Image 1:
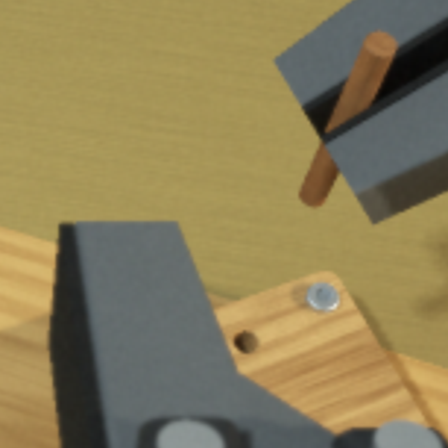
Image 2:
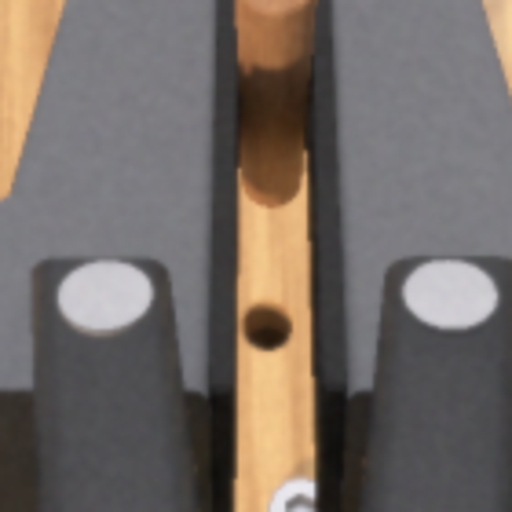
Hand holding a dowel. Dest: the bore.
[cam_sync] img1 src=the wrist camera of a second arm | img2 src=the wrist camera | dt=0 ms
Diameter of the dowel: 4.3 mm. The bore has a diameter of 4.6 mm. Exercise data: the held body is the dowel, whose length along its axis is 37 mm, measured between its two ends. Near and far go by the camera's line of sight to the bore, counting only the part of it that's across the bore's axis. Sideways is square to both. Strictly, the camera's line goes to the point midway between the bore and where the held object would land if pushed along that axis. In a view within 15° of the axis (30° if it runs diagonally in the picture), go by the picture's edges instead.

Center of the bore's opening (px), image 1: (246, 340)
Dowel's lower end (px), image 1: (312, 196)
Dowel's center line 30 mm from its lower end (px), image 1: (366, 75)
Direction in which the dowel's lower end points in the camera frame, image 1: [-0.02, 0.48, 0.88]
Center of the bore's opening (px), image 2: (267, 325)
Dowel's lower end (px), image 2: (271, 178)
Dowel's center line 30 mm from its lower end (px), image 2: (275, 24)
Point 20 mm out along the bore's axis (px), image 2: (269, 274)
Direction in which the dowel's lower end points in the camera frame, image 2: [-0.02, 0.32, 0.95]
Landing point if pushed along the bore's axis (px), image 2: (266, 325)
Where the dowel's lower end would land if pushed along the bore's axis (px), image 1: (246, 341)
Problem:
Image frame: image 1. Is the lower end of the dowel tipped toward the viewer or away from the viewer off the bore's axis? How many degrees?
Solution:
0°
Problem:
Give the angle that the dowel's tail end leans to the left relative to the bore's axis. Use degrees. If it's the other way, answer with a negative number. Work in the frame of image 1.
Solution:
0
